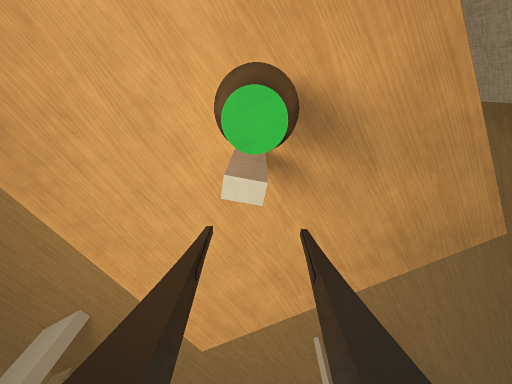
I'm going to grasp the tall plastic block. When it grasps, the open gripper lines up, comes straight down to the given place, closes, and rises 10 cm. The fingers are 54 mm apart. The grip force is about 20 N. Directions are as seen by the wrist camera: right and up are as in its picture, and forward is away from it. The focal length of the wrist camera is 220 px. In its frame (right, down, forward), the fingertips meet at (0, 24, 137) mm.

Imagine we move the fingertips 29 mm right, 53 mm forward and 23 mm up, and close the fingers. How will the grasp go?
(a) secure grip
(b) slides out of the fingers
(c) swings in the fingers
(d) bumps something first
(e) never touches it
d

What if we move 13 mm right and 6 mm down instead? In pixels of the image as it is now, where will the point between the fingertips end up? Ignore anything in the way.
(276, 240)

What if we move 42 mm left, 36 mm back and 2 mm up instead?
(163, 241)

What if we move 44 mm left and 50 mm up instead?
(185, 150)

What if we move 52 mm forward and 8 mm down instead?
(256, 228)

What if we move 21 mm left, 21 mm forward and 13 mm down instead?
(227, 244)

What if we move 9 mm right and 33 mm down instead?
(271, 282)

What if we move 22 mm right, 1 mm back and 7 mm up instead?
(293, 219)

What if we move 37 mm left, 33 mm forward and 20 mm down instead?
(208, 248)
